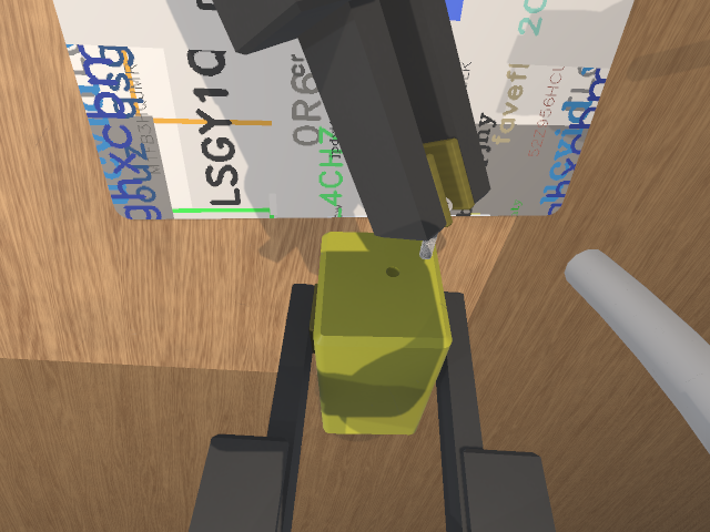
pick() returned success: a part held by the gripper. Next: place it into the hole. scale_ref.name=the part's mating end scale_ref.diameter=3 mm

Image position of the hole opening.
(392, 271)

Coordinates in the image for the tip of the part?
(425, 255)

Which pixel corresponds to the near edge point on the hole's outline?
(391, 277)

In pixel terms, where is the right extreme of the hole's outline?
(399, 273)

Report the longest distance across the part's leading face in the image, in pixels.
13 px

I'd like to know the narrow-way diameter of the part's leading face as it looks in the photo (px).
9 px

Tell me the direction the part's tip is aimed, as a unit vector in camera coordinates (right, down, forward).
[-0.05, 0.67, 0.74]

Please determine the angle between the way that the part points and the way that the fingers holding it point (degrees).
32 deg

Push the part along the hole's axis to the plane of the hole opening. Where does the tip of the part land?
(421, 271)

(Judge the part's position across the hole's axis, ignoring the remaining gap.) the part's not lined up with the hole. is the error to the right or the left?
to the right

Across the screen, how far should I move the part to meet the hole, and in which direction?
6.9 mm to the left

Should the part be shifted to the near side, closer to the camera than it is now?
Yes

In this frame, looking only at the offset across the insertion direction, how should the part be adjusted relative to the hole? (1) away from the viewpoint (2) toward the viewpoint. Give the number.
2

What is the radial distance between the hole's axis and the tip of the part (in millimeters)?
7.1 mm
